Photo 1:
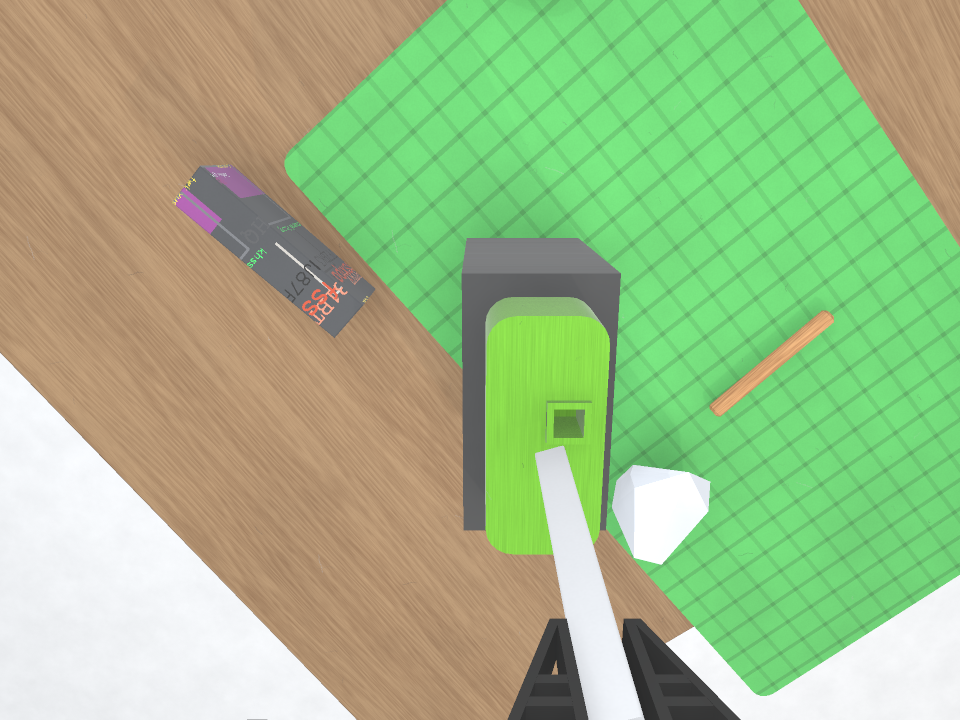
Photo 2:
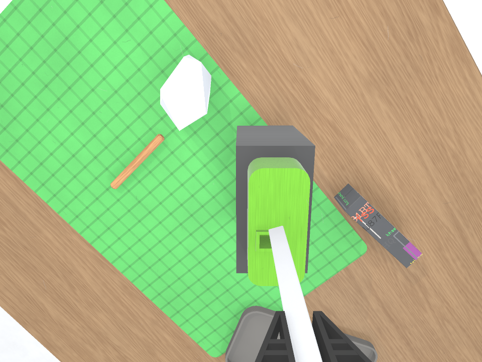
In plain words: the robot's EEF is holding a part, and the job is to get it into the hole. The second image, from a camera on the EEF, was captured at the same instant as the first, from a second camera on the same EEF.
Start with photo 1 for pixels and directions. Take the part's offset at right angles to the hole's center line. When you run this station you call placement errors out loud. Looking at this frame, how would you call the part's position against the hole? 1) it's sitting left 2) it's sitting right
1
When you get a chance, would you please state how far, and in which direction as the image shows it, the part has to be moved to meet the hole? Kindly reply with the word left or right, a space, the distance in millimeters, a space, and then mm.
right 8.6 mm
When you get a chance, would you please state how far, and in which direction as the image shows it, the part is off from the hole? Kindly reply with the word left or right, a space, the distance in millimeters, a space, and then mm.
left 8.6 mm
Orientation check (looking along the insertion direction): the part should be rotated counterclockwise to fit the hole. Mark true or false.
False
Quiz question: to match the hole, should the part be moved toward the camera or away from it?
Toward it
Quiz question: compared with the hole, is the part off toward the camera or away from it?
Away from it
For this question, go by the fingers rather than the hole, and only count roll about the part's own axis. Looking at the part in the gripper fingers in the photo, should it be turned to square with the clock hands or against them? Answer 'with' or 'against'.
with
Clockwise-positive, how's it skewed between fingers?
-17°
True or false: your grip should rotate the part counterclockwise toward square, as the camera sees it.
False
